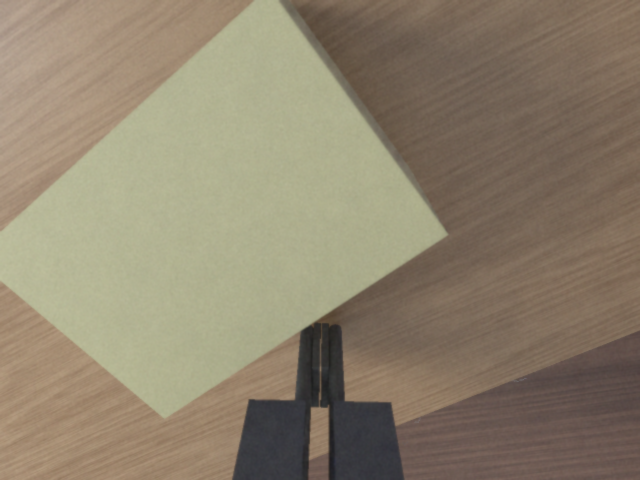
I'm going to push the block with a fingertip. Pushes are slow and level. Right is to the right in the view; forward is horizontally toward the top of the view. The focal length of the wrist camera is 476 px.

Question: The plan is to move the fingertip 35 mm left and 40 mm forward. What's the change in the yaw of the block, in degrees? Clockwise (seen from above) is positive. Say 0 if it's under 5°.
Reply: 39

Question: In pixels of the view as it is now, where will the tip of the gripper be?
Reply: [209, 234]

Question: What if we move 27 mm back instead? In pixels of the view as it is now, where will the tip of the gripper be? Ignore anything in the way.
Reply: [320, 401]

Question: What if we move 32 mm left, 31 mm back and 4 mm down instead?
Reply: [238, 400]
